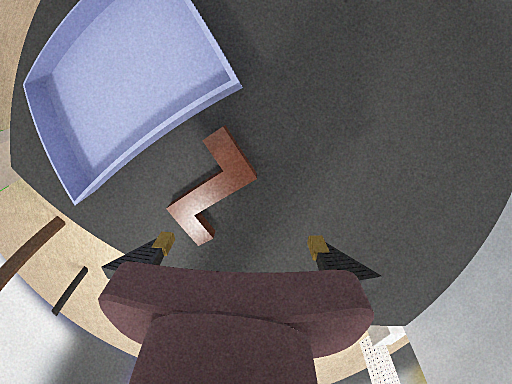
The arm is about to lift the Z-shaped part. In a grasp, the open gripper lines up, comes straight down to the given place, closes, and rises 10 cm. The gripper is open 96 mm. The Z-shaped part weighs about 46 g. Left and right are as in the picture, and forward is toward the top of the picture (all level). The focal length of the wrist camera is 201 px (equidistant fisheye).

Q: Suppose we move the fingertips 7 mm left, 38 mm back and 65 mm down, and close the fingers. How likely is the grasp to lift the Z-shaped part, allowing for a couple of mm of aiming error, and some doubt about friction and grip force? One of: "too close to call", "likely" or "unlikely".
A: unlikely

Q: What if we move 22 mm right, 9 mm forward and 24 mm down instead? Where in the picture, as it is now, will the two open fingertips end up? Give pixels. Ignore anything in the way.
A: (208, 210) and (328, 211)

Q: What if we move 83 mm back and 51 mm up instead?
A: (184, 347) and (301, 352)
